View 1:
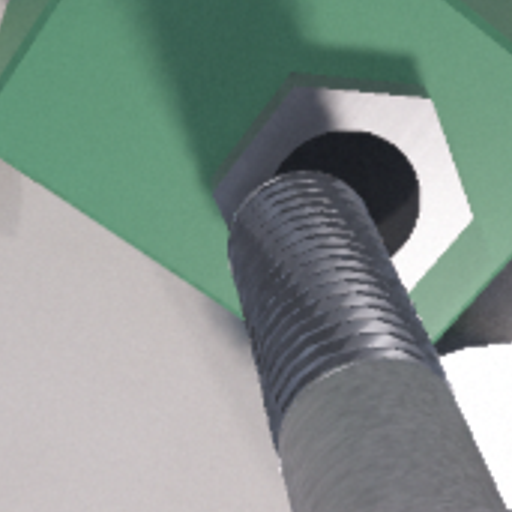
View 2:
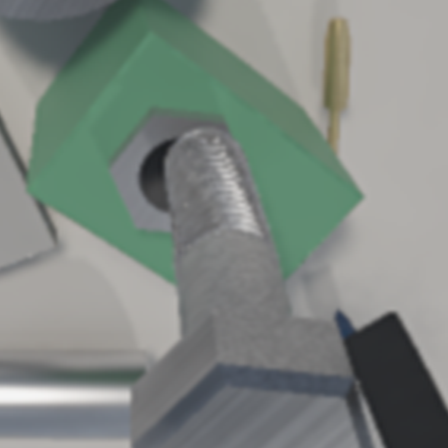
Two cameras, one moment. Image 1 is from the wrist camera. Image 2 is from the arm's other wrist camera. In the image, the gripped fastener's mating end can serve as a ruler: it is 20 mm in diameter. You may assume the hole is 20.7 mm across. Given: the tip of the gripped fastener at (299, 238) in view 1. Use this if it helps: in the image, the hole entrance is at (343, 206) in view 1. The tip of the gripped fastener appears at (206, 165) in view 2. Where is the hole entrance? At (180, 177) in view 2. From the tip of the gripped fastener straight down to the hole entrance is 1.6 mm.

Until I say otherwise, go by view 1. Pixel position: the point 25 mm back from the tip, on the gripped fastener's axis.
(329, 323)

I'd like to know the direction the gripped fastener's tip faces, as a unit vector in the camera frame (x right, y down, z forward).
[-0.06, -0.57, 0.82]

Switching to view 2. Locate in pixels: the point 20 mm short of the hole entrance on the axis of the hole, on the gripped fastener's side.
(191, 214)

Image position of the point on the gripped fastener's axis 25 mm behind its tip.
(215, 211)

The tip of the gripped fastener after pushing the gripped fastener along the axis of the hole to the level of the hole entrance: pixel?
(205, 162)

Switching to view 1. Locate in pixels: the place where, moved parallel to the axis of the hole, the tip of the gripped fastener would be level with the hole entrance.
(298, 234)

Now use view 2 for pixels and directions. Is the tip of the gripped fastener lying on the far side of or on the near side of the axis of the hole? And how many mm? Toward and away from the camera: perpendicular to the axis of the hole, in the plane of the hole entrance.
1.8 mm to the near side

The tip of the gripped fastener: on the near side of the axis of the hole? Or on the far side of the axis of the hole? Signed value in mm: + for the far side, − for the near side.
-1.8

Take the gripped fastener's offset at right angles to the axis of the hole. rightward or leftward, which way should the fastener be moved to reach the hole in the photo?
leftward

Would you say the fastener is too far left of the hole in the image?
No

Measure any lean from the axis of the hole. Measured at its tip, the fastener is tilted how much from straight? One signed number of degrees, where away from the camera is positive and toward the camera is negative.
+2°

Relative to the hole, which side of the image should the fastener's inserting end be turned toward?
Left

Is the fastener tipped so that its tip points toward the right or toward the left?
Its tip points toward the right.

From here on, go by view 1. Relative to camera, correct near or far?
Near

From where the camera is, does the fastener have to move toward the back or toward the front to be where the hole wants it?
front
